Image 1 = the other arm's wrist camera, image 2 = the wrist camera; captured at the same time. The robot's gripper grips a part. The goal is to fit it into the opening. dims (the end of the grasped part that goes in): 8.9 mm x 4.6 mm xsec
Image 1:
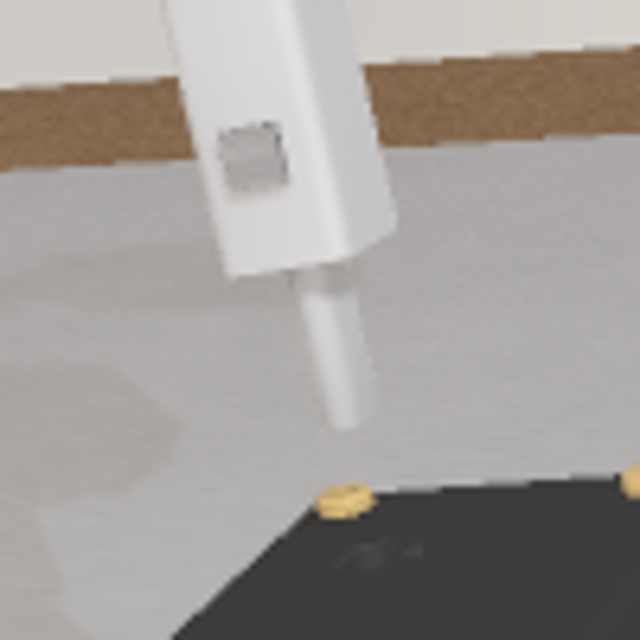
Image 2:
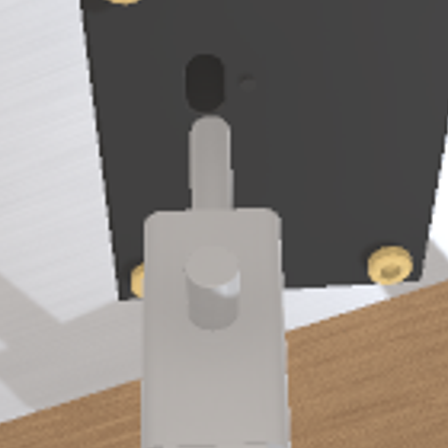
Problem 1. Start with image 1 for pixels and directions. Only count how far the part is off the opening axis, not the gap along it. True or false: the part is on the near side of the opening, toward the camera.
False
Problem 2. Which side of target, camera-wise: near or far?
Far.
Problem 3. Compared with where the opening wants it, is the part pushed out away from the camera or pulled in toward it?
Pushed out
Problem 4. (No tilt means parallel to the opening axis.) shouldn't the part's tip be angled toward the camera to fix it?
no
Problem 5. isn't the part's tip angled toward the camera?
yes
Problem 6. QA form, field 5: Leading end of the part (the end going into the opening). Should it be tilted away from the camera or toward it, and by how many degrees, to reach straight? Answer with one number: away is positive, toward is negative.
3°
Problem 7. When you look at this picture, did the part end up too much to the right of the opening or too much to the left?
right
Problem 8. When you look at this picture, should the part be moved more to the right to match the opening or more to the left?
left
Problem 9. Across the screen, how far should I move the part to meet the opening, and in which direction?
2 mm to the left
